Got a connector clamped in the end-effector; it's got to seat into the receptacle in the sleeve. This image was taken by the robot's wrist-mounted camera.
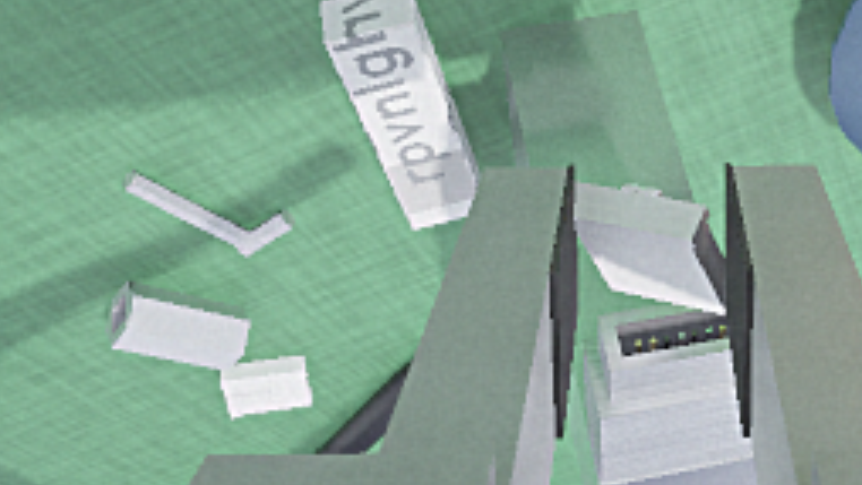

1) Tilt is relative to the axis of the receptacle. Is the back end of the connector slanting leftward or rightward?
It slants leftward.

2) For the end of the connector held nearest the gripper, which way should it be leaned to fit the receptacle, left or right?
right

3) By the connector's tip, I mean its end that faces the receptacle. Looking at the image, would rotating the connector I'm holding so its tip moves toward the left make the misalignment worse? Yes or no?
No

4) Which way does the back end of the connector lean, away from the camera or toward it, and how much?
Toward the camera, 4 degrees.

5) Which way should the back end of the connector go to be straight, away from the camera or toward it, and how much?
Away from the camera, 4 degrees.

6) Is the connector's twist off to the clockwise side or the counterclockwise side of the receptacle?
clockwise

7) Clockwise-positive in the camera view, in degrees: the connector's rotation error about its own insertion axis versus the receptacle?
35°

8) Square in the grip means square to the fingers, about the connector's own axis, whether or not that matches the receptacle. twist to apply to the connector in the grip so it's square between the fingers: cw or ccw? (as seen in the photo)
ccw

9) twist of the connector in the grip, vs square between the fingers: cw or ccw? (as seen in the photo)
cw

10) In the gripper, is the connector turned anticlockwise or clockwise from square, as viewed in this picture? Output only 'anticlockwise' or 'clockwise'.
clockwise

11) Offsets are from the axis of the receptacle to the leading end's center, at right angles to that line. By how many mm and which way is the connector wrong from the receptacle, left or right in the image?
1.3 mm left

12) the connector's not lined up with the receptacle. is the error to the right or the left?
to the left

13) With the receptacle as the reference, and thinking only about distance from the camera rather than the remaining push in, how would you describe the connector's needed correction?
Closer to the camera

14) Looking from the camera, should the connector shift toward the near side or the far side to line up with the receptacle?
Near side
